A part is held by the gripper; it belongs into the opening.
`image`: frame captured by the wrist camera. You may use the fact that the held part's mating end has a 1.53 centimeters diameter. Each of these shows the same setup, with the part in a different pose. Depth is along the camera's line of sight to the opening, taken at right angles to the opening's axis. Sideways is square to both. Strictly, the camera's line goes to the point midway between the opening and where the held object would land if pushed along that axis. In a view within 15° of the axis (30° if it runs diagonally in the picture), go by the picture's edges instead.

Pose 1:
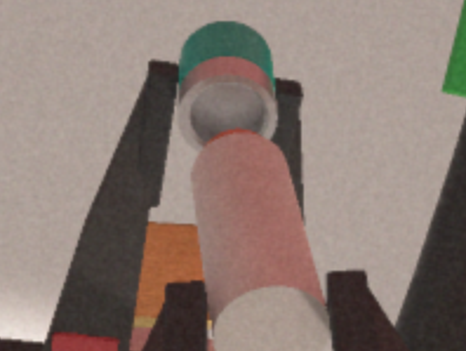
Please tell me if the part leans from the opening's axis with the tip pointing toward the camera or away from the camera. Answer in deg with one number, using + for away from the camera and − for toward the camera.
4
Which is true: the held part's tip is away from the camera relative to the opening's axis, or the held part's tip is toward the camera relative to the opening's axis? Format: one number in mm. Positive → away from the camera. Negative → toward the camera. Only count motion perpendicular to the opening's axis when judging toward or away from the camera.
1.8
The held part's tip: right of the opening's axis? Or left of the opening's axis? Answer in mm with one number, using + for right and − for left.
1.6
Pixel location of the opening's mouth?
(227, 118)

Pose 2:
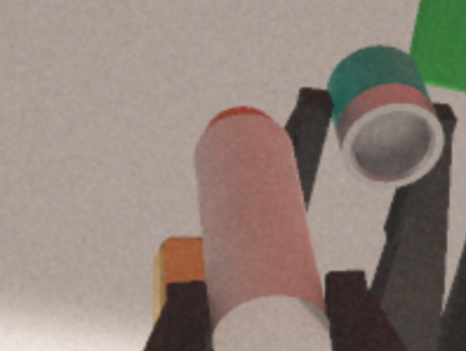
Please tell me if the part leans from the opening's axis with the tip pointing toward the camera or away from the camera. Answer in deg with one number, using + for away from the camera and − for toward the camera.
-2
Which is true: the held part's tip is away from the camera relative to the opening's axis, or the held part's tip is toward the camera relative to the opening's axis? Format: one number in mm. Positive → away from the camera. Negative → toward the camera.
-12.2
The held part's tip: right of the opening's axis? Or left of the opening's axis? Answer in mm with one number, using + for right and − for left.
-29.8
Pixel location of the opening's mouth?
(392, 147)

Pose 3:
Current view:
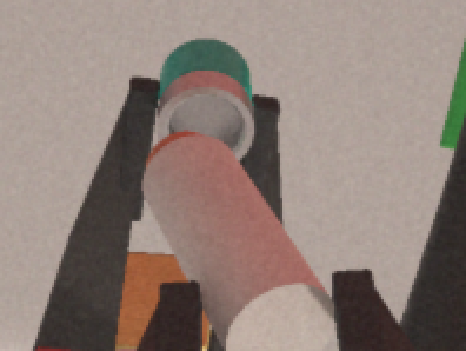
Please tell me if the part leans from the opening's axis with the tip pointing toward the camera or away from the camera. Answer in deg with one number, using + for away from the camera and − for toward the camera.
1
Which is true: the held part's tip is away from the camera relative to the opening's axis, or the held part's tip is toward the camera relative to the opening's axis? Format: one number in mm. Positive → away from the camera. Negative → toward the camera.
-3.1
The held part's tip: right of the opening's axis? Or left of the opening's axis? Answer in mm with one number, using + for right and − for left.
-5.1
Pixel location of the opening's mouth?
(205, 130)

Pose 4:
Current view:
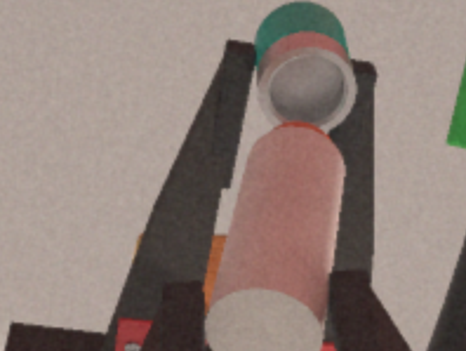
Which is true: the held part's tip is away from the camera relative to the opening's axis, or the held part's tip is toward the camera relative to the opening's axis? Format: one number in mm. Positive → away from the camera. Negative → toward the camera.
2.7
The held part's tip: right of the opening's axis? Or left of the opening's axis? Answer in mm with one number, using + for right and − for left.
-3.4
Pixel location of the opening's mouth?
(307, 92)

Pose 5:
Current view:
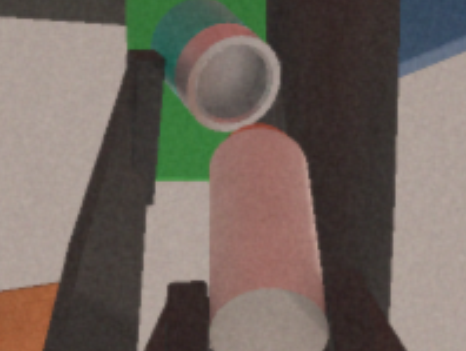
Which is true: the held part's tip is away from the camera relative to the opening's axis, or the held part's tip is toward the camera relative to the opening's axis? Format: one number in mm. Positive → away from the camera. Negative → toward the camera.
6.7
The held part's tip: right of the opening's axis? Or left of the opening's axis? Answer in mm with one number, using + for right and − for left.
-6.3
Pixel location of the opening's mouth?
(234, 85)

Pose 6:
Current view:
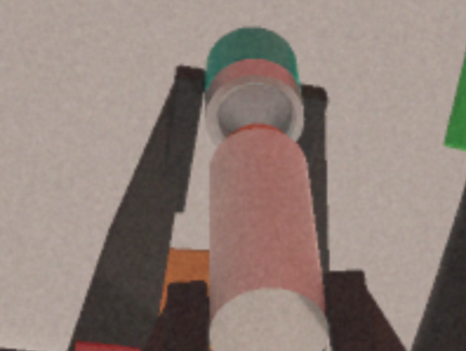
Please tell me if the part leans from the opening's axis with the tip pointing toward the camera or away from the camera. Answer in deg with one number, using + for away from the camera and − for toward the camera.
0
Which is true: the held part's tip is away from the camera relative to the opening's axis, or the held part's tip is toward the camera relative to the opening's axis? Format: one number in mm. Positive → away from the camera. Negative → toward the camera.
0.0
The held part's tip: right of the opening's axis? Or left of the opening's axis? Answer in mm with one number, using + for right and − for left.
0.0
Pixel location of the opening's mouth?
(254, 119)

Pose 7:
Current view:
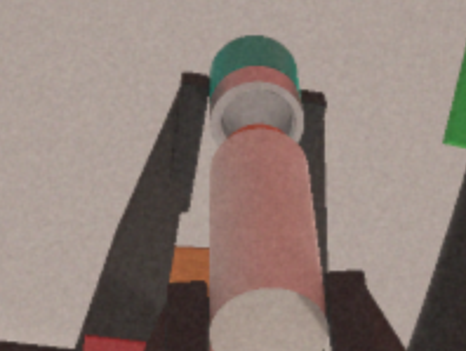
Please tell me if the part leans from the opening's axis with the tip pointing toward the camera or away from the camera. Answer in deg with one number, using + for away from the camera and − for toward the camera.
0
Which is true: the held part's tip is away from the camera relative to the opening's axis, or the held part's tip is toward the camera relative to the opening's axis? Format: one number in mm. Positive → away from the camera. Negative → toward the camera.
-6.5
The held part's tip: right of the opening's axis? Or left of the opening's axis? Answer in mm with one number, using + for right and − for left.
-0.3
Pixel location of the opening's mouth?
(256, 124)

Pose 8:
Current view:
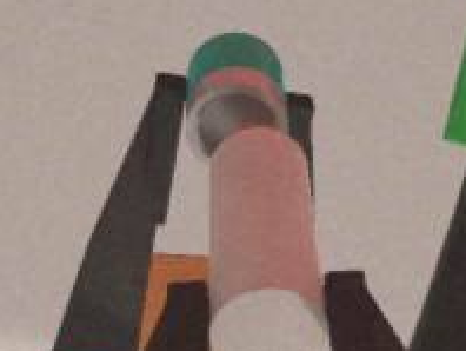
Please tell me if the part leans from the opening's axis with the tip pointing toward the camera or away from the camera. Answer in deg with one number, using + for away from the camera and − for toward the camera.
0
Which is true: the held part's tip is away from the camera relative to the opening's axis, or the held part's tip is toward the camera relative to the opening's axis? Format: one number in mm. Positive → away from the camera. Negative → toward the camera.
3.0
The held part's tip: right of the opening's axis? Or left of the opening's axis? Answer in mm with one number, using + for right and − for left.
3.8
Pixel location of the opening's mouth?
(237, 130)
